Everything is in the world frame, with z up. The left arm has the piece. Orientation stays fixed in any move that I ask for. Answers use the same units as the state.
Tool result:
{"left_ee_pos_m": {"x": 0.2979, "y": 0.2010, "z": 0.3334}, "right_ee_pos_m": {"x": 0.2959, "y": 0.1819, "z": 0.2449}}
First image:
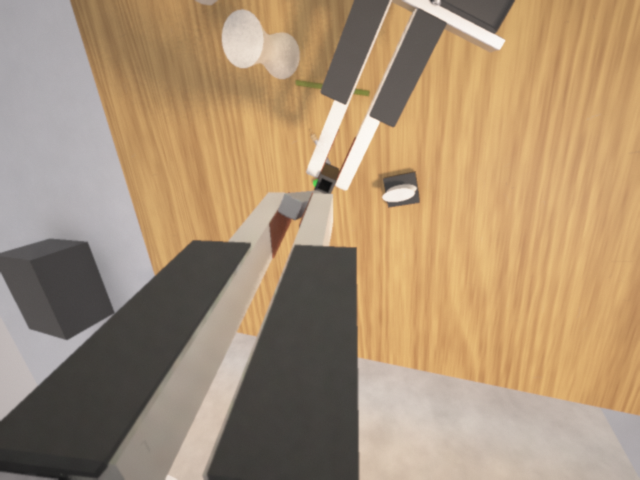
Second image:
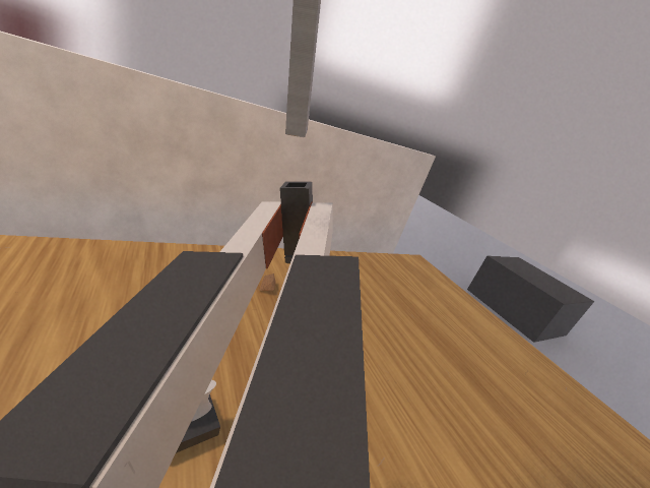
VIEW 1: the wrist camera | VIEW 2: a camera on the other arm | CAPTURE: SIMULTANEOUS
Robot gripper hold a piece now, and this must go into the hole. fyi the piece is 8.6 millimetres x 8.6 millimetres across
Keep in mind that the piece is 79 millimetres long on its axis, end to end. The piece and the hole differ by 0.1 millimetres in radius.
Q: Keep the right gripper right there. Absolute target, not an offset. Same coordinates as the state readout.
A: {"x": 0.2959, "y": 0.1819, "z": 0.2449}
